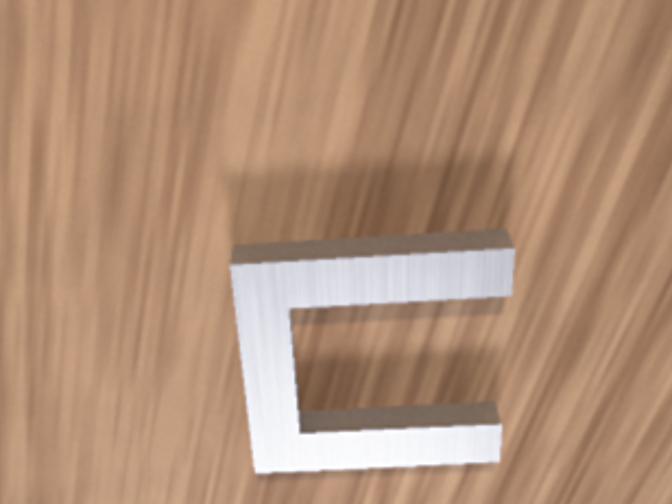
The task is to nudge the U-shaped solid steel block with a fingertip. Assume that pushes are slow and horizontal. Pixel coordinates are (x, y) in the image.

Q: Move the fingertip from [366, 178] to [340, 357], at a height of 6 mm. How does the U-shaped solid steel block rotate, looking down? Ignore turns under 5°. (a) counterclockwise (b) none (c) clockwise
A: b
